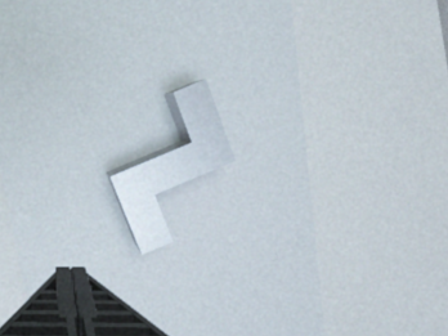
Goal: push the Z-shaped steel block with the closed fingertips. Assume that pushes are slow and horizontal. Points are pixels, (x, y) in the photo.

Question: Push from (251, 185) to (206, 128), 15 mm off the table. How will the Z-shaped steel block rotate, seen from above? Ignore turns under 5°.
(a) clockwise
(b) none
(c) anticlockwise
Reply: c
